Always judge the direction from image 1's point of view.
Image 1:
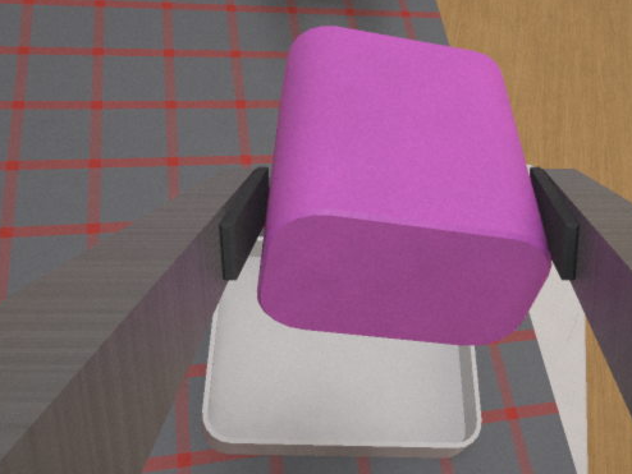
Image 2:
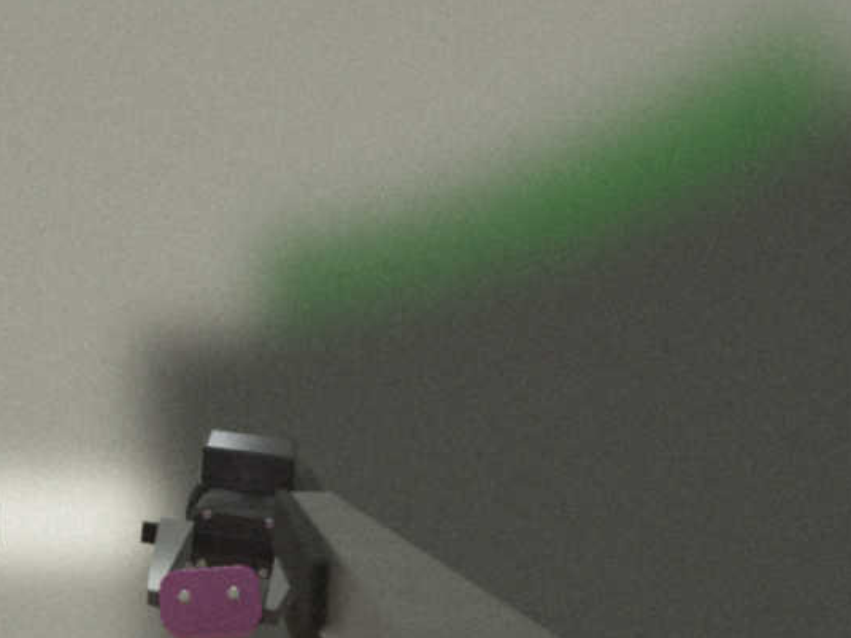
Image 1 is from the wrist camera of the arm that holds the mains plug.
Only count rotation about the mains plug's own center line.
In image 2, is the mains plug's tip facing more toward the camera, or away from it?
Toward

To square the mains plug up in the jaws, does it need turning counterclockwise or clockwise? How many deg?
Counterclockwise, 13 deg
